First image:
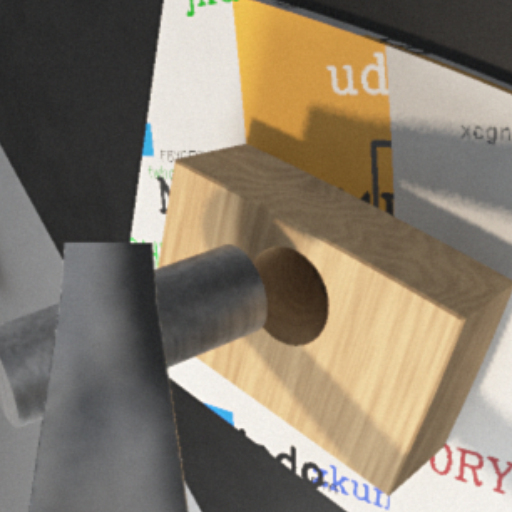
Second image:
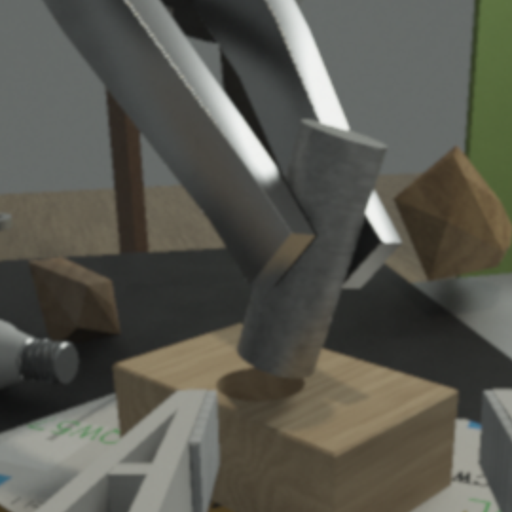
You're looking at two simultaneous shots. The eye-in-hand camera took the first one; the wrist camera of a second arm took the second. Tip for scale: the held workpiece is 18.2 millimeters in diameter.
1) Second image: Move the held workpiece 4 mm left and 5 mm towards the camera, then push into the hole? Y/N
No. That move goes the wrong way. Swing the held workpiece's back end 16.7° left, pivoting on its leading end. Move the held workpiece 4 mm left and 5 mm away from the camera. Then guide it straight in.
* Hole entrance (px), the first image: [286, 296]
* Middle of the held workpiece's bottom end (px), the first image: [239, 288]
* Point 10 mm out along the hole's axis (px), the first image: [255, 310]
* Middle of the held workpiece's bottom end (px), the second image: [275, 359]
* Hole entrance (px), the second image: [260, 383]
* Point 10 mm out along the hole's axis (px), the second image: [259, 343]
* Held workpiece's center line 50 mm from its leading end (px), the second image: [343, 138]
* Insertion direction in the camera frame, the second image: [0.00, 0.92, 0.38]
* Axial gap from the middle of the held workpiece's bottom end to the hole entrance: 8 mm
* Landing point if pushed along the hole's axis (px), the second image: [276, 391]
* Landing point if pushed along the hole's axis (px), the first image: [264, 278]
